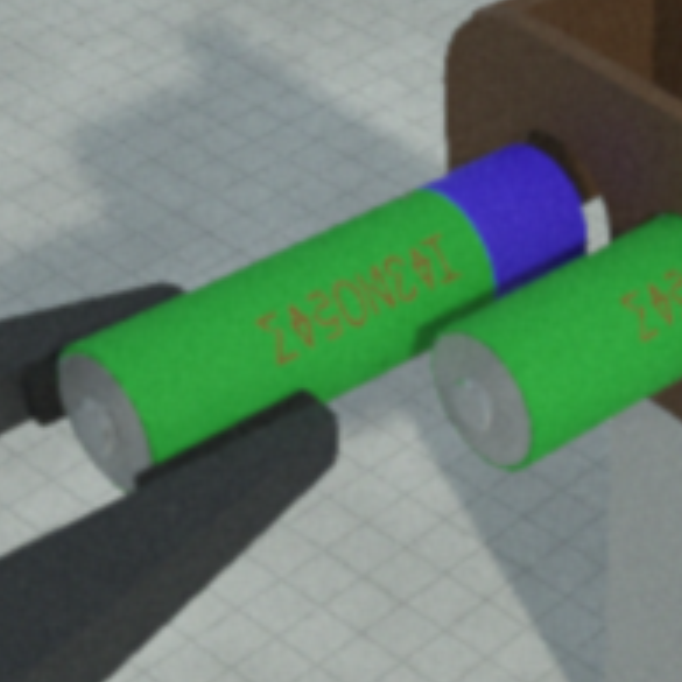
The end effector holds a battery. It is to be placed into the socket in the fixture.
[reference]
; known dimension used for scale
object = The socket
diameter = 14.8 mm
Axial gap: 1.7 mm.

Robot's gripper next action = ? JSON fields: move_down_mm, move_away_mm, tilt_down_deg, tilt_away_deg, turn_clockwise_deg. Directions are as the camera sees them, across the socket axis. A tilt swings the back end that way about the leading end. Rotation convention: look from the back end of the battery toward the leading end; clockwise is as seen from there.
{"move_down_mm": -0.2, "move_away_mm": -0.2, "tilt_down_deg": 0, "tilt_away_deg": 2, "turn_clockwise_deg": 0}
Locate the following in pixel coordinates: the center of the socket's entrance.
[554, 203]
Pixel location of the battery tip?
[541, 211]
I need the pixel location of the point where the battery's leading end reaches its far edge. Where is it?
[505, 229]
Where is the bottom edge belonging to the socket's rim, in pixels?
[587, 269]
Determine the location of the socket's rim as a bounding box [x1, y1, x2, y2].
[505, 133, 604, 271]
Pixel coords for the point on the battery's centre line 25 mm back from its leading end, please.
[339, 309]
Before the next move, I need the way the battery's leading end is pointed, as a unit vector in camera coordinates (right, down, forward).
[0.66, -0.40, 0.64]
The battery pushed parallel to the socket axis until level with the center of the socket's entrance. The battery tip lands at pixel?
[554, 205]
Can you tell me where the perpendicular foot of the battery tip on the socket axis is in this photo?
[541, 209]
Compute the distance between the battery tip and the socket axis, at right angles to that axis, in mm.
0.3
